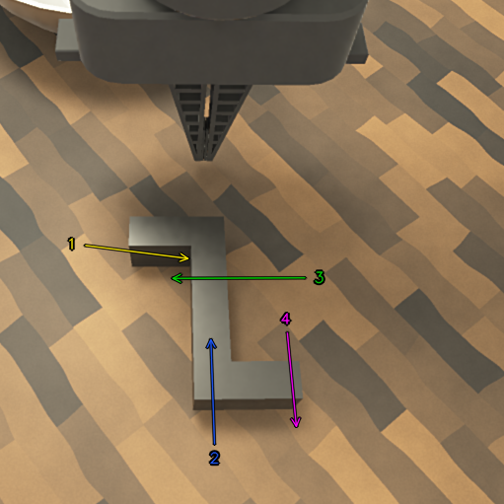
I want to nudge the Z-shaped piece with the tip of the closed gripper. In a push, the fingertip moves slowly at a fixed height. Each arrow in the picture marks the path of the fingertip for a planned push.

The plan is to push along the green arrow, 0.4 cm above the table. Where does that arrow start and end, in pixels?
From (305, 277) to (172, 278)

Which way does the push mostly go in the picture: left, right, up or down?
left

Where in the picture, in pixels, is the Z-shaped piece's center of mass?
(208, 310)

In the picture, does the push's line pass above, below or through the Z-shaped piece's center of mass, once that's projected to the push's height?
Above it

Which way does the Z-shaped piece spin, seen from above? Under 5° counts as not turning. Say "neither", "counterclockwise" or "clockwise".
counterclockwise
